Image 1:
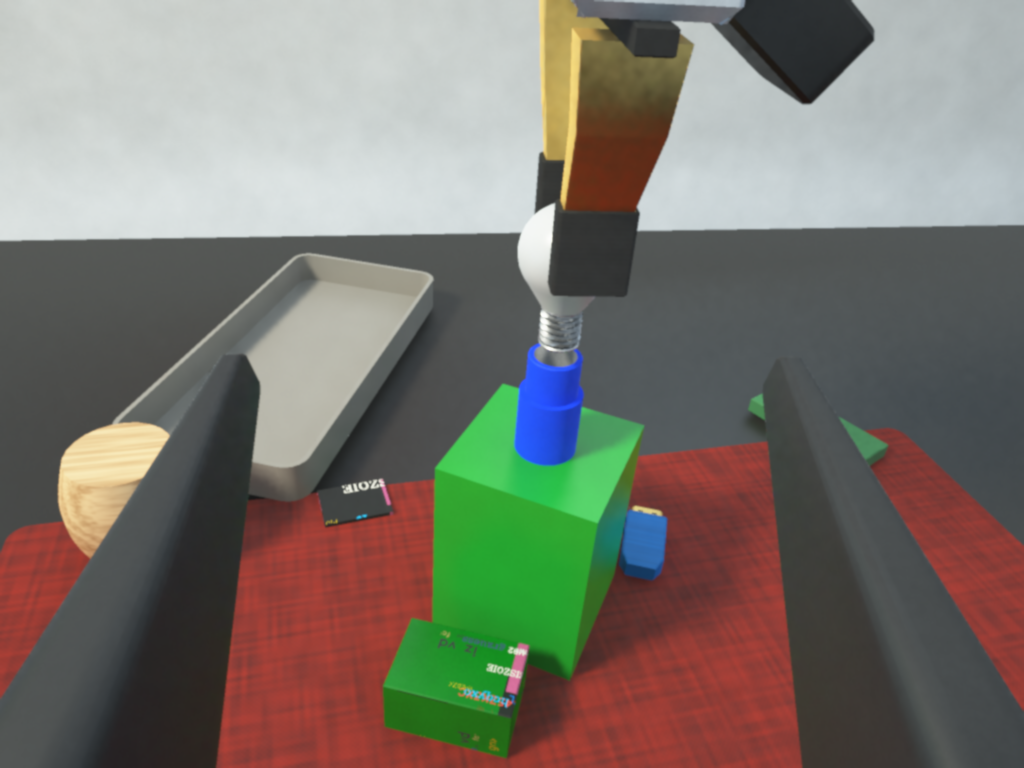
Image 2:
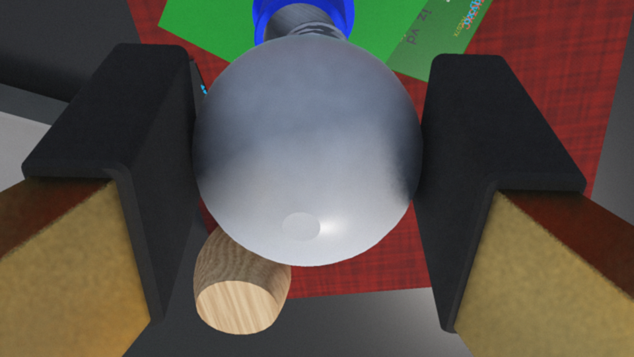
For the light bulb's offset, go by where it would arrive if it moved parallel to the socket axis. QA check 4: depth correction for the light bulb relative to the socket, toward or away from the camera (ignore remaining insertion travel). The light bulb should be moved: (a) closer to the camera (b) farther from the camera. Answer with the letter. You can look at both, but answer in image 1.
b
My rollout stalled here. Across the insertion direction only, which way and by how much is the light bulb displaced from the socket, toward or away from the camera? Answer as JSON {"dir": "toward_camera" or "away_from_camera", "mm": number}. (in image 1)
{"dir": "toward_camera", "mm": 3.1}
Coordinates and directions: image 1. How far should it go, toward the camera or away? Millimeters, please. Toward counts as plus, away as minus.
-3.1 mm
